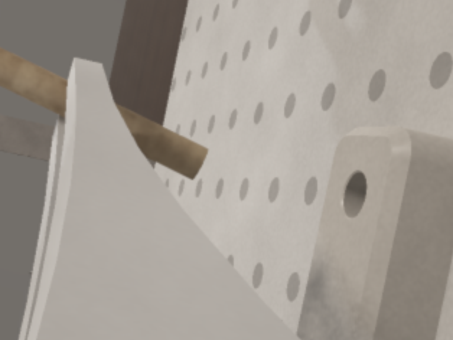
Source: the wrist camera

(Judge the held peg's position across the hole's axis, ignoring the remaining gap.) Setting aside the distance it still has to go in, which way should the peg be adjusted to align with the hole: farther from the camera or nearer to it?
Nearer
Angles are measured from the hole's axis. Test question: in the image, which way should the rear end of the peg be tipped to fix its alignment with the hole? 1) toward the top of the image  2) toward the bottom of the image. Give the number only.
2
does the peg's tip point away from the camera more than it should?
no
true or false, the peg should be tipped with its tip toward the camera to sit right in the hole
false
